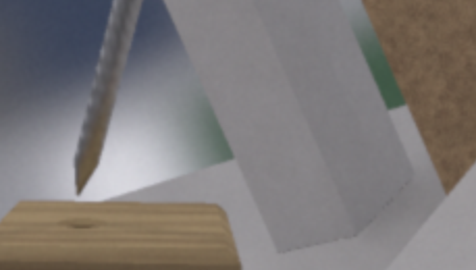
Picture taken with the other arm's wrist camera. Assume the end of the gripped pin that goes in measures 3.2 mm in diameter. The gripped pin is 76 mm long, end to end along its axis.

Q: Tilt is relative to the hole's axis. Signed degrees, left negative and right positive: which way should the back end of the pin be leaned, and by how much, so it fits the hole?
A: -12.7°

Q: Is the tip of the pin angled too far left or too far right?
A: Too far left

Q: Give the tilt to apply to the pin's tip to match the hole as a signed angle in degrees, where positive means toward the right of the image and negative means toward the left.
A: +12.7°

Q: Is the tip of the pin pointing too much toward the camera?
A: No

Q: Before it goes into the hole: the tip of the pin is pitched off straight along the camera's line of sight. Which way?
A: Away from the lens
